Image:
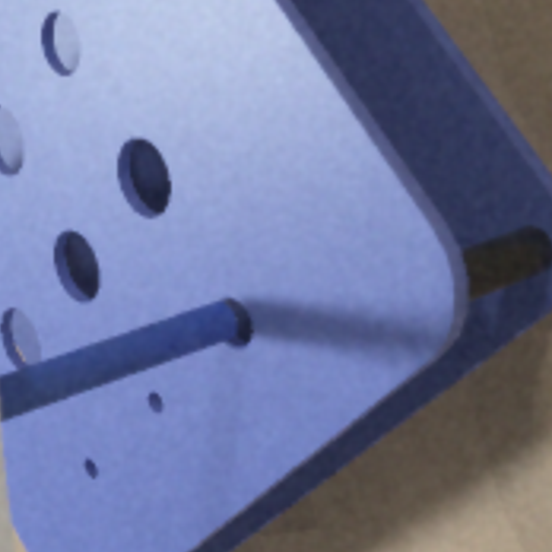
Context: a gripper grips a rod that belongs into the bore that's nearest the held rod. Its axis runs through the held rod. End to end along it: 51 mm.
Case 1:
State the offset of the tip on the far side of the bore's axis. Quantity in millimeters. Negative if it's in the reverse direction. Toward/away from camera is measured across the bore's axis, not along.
-1.1

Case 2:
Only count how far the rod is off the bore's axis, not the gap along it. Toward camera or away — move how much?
1.1 mm away from the camera.

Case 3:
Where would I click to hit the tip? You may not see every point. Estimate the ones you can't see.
[223, 320]

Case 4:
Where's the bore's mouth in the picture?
[233, 323]

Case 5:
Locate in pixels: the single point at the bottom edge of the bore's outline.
[242, 347]

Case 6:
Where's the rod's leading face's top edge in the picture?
[216, 301]

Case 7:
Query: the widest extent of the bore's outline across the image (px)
51

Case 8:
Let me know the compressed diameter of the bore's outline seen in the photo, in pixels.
32

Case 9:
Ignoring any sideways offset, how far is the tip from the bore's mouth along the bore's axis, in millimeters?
1.9 mm

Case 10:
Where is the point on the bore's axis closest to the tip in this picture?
[219, 328]

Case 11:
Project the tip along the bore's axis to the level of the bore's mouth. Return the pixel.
[237, 315]
